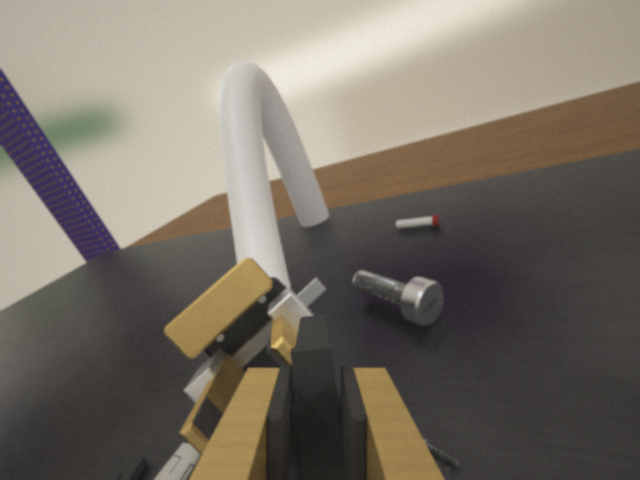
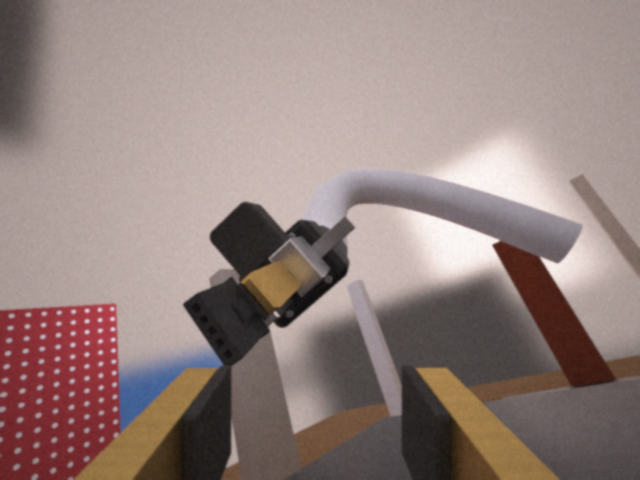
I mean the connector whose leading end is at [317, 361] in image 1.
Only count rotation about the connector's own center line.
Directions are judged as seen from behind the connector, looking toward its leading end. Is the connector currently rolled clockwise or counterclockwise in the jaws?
Counterclockwise
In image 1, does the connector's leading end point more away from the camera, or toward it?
Away
